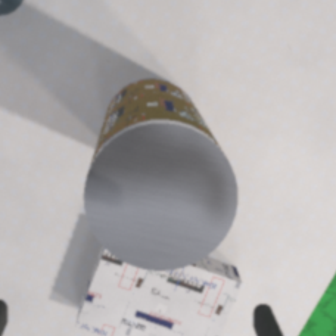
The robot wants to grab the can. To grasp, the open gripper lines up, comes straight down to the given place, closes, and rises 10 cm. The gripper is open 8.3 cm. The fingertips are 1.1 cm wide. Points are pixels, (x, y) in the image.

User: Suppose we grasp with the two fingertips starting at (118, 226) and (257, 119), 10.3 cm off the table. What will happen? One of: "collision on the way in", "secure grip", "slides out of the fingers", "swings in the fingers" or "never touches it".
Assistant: collision on the way in
